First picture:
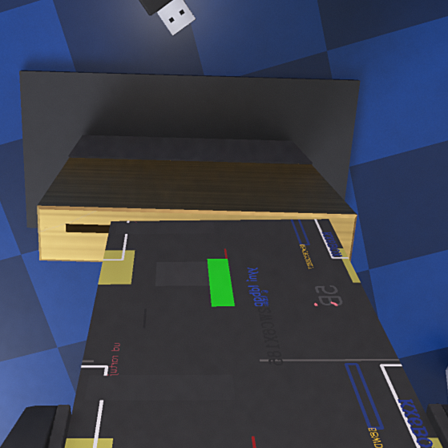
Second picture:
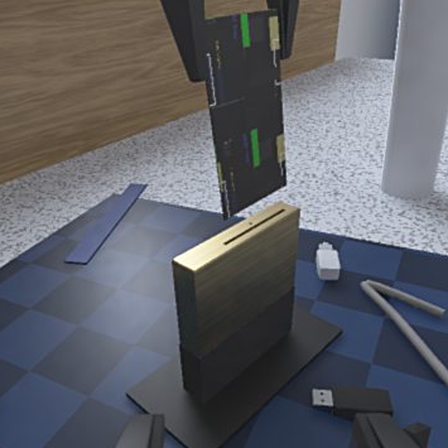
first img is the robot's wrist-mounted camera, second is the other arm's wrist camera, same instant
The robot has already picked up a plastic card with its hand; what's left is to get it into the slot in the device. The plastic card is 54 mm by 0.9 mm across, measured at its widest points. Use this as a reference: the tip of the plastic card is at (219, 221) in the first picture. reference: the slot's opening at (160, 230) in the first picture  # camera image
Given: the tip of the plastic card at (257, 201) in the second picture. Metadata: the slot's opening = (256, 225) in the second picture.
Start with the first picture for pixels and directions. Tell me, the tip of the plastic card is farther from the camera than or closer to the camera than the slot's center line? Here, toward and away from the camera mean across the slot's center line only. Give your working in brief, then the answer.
The first picture: leading end at (219, 221), slot at (160, 230)
The second picture: leading end at (257, 201), slot at (256, 225)
Let g be the gap along the axis, d the offset away from the first picture's camera, and s the offset to the right in the first picture
s ≈ 16.0 mm
In the first picture it looks -2.9 mm out along the axis: 0.35 g + 0.93 d - 0.12 s = -2.9
In the second picture it looks 12.5 mm out along the axis: 0.88 g + 0.25 d - 0.41 s = 12.5
Solving: g = 24.6 mm, d = -10.3 mm
Answer: closer

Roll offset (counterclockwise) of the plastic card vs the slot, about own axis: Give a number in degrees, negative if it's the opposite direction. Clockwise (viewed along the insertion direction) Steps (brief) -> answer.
Across its leading end, its midline runs from (116, 222) to (322, 220)
Matched to the slot, that would run from (116, 218) to (322, 224)
So it's rolled about 3° counterclockwise
Answer: +3

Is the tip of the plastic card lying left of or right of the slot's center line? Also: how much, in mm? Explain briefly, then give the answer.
Leading end at (219, 221), slot at (160, 230)
Gap along the axis ≈ 24.6 mm
Pushed straight in, it lands at (212, 192)
Its miss has a component of 55.2 px right
Scale that way ≈ 3.44 px/mm
Offset = 55.2 / 3.44 = 16.0 mm
Answer: right, 16.0 mm

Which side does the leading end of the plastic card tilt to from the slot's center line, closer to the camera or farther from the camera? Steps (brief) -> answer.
If it were straight, the plastic card would be seen about 20° from end-on
It's seen about 28° from end-on
Its tail end leans 28 - 20 = 8° farther from the camera, so its leading end points closer to the camera
Answer: closer
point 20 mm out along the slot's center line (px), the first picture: (159, 257)
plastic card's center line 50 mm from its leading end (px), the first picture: (238, 354)
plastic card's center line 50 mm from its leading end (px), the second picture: (248, 101)
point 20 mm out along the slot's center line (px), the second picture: (256, 194)
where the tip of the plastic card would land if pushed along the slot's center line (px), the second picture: (256, 242)

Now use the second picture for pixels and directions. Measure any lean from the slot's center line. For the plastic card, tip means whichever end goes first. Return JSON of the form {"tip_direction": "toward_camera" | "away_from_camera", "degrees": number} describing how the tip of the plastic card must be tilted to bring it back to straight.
{"tip_direction": "away_from_camera", "degrees": 5}
